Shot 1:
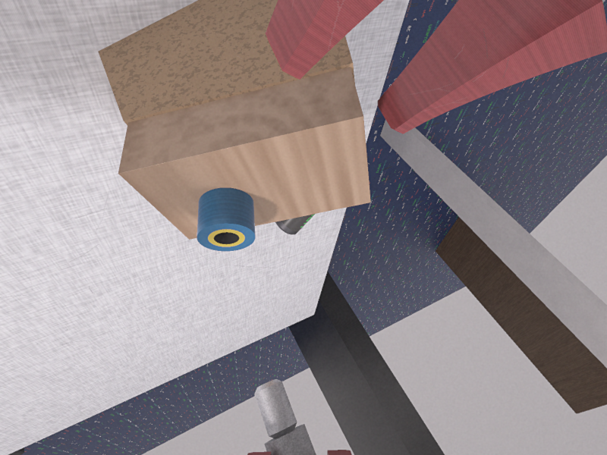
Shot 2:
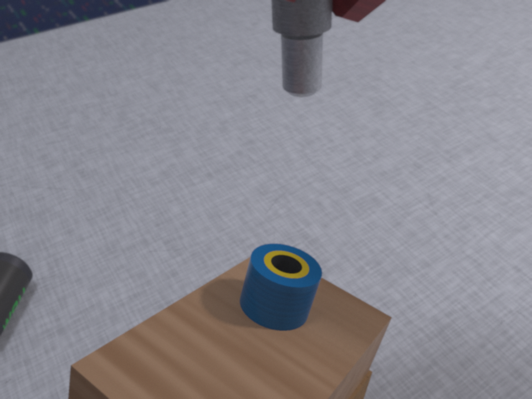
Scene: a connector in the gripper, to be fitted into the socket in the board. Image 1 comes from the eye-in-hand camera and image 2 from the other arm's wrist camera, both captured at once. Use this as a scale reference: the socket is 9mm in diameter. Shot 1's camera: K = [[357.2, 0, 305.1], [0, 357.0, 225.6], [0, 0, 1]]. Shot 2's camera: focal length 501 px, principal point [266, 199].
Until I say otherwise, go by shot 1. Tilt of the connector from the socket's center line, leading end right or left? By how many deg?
18° left
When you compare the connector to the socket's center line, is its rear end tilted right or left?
Right
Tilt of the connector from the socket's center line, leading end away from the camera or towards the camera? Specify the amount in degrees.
2° towards
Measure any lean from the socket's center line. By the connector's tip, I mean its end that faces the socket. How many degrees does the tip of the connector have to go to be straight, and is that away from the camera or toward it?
2°, away from the camera
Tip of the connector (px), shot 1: [266, 383]
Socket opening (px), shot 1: [226, 238]
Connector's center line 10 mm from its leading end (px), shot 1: [279, 418]
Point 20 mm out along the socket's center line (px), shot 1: [226, 291]
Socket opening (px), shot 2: [286, 264]
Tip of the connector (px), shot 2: [302, 91]
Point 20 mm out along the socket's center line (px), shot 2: [305, 201]
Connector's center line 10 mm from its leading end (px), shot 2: [301, 46]
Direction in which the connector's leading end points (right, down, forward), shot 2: [0.05, 0.82, 0.57]
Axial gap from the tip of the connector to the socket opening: 49.4 mm
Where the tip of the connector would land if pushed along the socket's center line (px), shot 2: [253, 272]
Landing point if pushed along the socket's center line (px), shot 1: [259, 236]
